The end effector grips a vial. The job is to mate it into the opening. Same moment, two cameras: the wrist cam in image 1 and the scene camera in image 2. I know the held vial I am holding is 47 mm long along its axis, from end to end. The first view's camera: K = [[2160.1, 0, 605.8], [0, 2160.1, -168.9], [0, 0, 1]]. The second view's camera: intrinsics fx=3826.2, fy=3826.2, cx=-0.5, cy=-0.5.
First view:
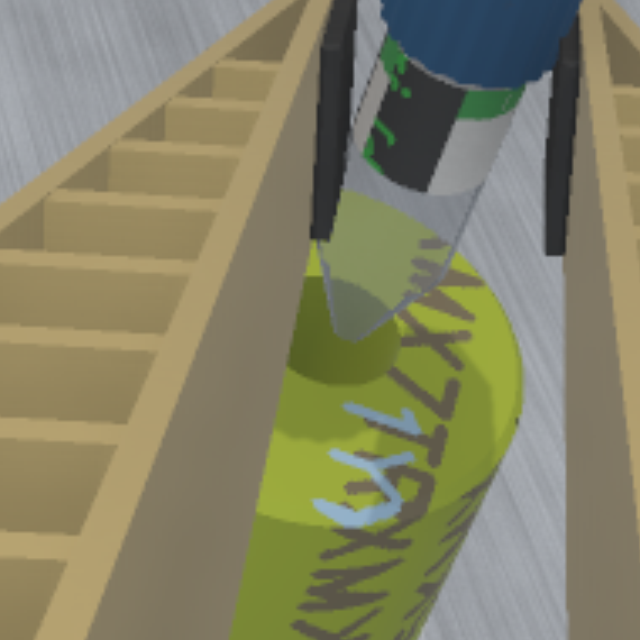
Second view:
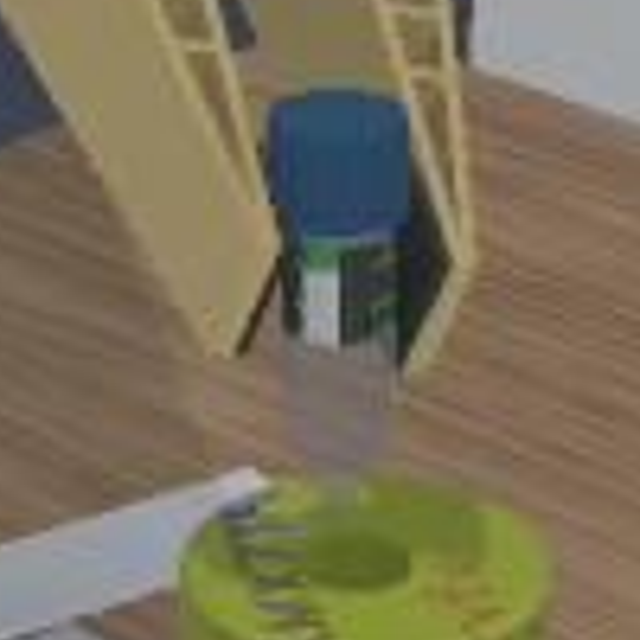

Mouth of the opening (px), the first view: (331, 329)
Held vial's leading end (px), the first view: (349, 328)
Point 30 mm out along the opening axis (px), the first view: (424, 92)
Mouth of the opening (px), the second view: (354, 562)
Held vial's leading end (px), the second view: (336, 508)
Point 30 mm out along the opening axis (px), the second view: (356, 318)
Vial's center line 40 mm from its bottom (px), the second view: (337, 179)
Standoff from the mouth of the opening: 4.8 mm
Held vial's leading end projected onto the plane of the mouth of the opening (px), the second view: (336, 546)
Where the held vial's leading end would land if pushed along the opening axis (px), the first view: (335, 364)

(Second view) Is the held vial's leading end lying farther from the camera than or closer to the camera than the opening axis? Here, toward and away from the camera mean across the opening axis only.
Farther

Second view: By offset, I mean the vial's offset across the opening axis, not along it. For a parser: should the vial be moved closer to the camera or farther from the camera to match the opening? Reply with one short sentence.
It should be moved closer to the camera.

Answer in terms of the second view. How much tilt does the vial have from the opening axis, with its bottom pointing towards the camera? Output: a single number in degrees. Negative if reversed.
0
